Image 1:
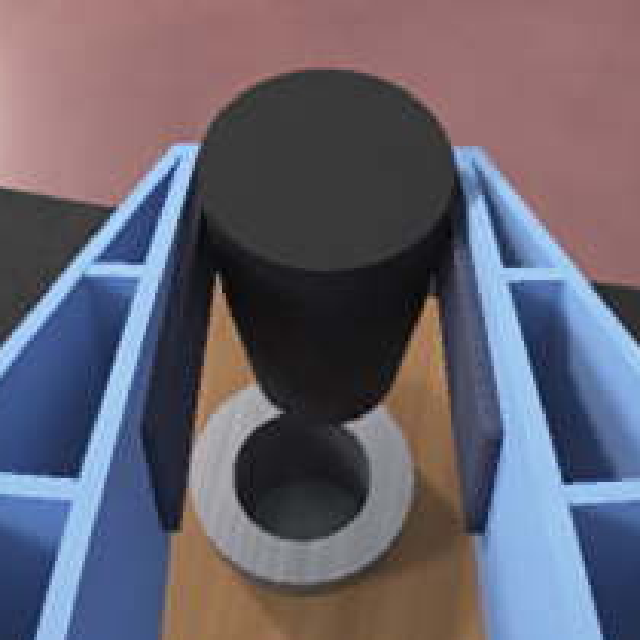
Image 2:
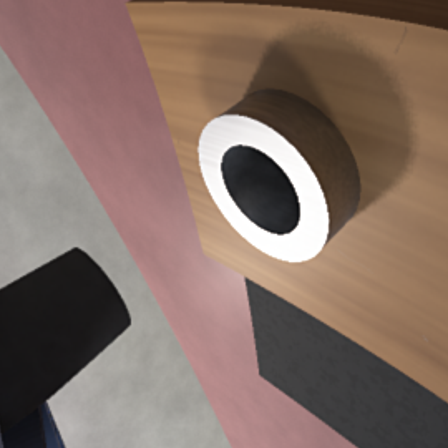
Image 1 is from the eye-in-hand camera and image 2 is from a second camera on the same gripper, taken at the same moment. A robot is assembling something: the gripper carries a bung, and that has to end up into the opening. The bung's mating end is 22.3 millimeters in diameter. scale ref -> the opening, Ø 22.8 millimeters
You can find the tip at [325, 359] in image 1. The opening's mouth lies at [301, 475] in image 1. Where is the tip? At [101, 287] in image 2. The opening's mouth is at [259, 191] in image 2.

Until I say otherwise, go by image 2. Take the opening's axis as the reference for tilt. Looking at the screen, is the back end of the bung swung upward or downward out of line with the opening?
upward
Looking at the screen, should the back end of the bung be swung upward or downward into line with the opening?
downward
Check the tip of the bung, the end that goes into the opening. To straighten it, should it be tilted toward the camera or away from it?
Away from it
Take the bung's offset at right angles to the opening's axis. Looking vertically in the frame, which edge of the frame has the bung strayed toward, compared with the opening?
The top edge
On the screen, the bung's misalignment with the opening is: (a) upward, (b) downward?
(a) upward
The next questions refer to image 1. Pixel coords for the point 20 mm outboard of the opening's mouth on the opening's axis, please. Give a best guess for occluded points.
[298, 436]
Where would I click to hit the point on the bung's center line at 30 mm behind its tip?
[325, 222]
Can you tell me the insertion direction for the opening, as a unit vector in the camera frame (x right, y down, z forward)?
[-0.04, 0.61, 0.79]
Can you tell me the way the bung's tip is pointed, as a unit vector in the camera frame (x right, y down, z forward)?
[-0.05, 0.66, 0.75]
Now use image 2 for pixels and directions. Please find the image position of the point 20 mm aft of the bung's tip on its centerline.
[14, 349]
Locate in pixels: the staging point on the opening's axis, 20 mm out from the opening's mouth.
[198, 241]
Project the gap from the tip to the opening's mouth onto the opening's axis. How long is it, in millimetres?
42.3 mm
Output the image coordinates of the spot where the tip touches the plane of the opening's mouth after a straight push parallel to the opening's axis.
[245, 173]
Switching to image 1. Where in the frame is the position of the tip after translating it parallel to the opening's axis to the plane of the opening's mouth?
[326, 461]
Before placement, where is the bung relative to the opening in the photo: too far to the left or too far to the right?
It's too far to the right.
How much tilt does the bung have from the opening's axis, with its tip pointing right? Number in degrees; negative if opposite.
0
